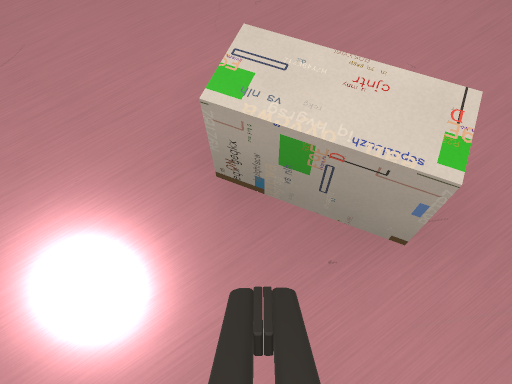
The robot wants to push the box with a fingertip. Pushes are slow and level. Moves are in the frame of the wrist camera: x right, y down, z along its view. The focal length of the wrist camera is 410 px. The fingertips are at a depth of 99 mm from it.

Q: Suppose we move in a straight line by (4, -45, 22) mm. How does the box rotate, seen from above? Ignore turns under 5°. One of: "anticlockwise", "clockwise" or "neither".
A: clockwise

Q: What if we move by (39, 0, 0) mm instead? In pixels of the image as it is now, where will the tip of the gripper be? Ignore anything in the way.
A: (426, 296)

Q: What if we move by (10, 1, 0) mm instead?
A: (305, 301)

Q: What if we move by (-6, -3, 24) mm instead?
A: (242, 266)
